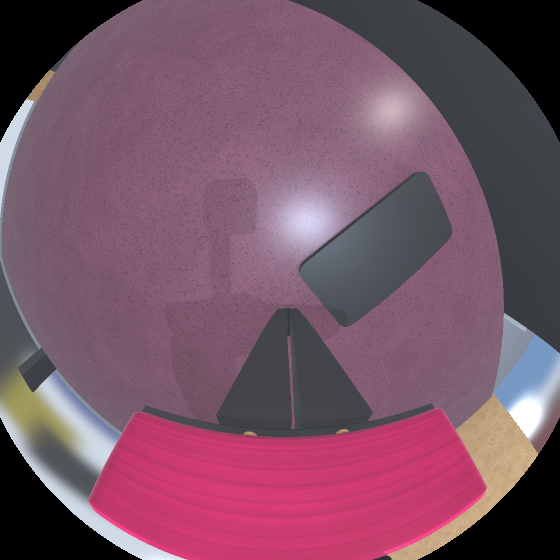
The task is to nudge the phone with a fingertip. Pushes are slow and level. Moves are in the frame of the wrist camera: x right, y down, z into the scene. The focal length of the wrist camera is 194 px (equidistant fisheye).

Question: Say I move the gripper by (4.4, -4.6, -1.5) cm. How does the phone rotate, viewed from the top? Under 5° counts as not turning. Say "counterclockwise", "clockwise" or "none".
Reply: clockwise

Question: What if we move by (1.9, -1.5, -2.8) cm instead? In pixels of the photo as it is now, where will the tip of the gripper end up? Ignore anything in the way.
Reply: (314, 300)
